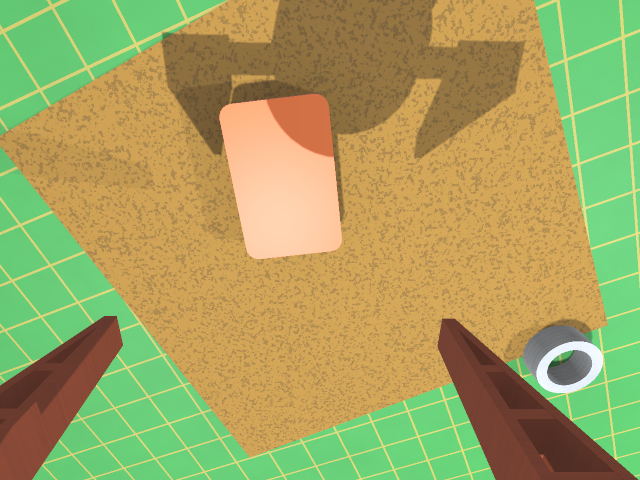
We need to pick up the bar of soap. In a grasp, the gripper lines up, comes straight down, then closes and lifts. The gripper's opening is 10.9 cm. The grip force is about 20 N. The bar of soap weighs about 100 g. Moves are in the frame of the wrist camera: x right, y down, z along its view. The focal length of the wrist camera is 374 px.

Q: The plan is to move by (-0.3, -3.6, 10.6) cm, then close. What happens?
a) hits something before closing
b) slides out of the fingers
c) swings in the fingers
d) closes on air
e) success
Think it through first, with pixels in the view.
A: Open fingertips: (206, 232) and (381, 234)
Their height above the table: 1.3 cm
Way in: clear.
The fingers overlap it by 1.3 cm from their tips.
Width at the pads: 5.7 cm
Once gripped, the pads press on it head-on.
Weight: about 100 g
Center of mass: (286, 178), 3.5 cm horizontally from the middle of where it's gripped
The pads can hold that.
Answer: e

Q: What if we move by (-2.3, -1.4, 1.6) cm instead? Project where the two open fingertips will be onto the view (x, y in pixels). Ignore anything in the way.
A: (81, 283) and (366, 285)

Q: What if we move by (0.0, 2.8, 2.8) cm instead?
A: (156, 383) and (418, 383)
